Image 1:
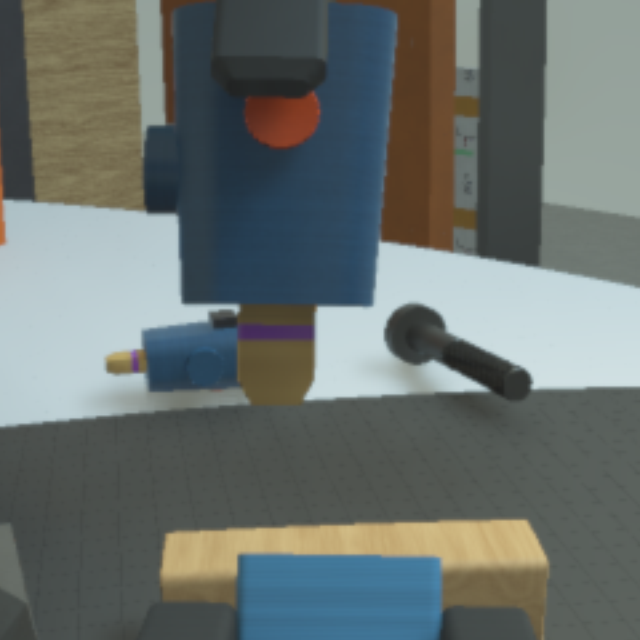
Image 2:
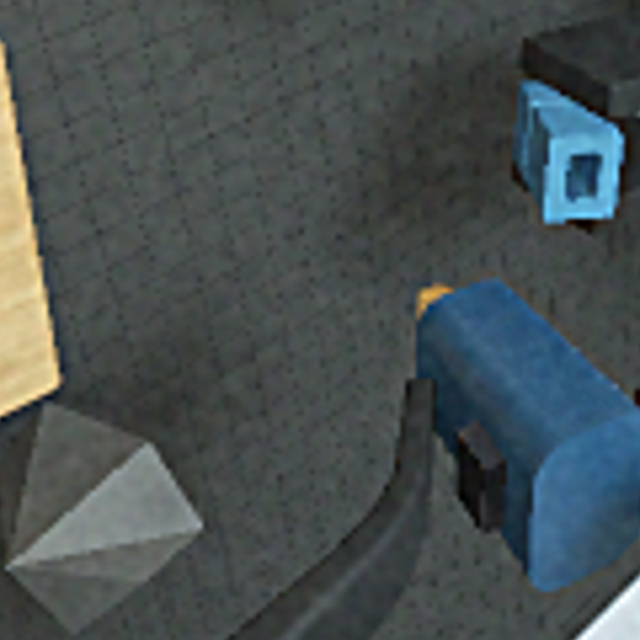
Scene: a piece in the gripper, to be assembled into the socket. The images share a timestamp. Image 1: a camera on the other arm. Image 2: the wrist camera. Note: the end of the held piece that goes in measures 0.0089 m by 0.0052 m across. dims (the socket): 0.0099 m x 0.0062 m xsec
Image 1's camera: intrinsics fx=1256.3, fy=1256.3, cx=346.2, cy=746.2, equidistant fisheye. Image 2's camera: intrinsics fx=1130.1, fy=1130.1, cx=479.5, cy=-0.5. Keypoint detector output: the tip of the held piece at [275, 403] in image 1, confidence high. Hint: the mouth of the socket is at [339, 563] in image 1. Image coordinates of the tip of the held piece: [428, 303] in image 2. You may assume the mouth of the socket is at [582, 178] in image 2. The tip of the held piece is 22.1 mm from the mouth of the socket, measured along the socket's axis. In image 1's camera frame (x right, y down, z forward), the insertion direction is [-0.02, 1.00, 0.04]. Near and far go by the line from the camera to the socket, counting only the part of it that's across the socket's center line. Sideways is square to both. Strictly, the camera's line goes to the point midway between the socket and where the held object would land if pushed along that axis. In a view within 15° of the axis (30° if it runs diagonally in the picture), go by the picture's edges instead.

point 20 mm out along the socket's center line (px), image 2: [619, 240]
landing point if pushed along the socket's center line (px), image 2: [405, 226]
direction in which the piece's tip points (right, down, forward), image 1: [-0.03, 0.94, 0.33]
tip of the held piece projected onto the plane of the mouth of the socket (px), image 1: [271, 591]
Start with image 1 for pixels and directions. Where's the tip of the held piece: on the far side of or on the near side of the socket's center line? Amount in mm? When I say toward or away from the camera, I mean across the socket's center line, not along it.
32.4 mm to the far side
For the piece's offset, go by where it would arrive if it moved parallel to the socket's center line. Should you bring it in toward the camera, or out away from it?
In toward the camera
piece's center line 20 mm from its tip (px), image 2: [491, 380]
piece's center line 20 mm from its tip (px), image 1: [279, 233]
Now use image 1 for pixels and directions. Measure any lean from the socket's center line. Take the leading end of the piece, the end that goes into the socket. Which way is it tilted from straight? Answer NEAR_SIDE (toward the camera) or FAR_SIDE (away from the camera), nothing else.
FAR_SIDE
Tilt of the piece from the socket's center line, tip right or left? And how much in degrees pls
0°
